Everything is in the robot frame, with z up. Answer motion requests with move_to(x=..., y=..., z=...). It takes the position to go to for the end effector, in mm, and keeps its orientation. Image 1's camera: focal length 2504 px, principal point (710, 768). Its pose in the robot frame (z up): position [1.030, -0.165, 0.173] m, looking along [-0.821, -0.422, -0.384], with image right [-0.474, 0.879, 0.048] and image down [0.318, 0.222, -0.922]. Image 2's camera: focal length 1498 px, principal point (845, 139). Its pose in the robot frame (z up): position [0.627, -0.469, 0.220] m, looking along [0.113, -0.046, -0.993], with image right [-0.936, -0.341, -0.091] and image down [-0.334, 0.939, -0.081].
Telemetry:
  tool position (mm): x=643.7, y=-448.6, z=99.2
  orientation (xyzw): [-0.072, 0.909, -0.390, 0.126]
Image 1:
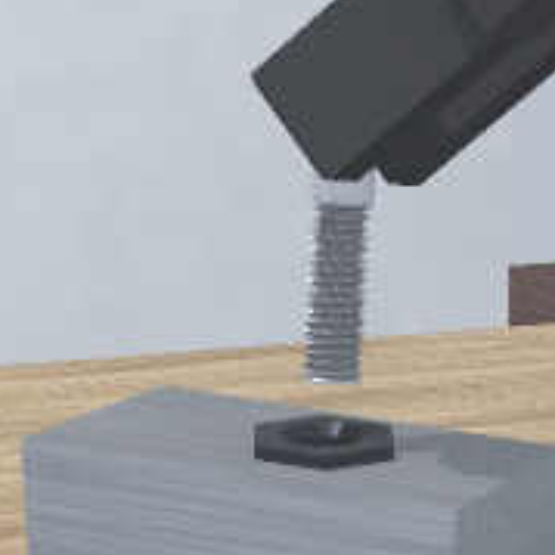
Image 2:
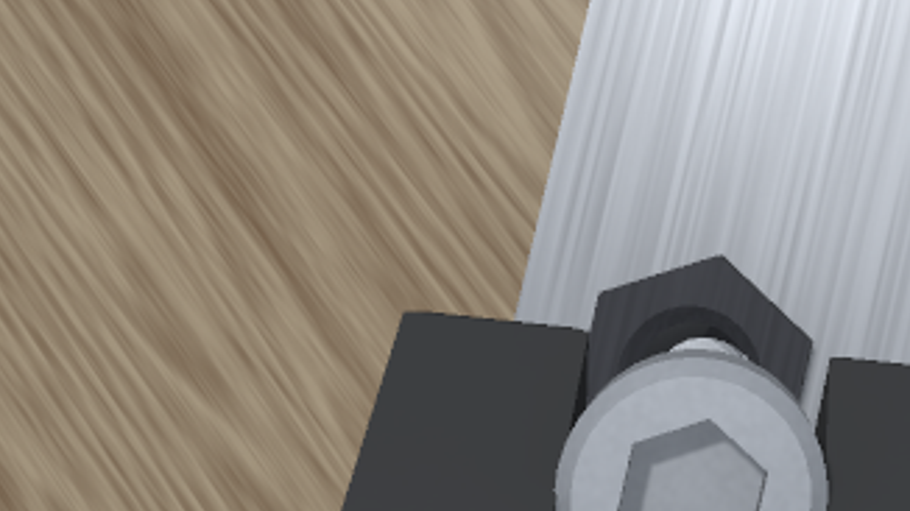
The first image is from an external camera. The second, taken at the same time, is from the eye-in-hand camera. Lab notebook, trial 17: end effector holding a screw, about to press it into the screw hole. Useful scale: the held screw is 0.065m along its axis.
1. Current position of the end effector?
x=643.7, y=-448.6, z=99.2
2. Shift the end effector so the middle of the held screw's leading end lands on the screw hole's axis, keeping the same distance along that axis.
move_to(x=647.2, y=-447.8, z=99.2)
